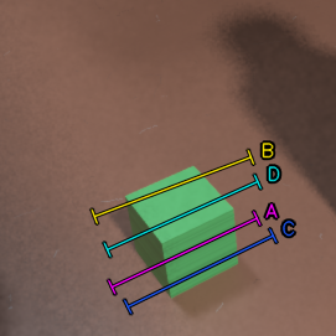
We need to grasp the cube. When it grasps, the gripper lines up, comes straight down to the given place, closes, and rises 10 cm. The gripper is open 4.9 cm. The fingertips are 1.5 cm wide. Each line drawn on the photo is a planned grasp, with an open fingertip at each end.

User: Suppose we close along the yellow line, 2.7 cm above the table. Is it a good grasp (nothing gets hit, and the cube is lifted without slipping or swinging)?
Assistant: No.
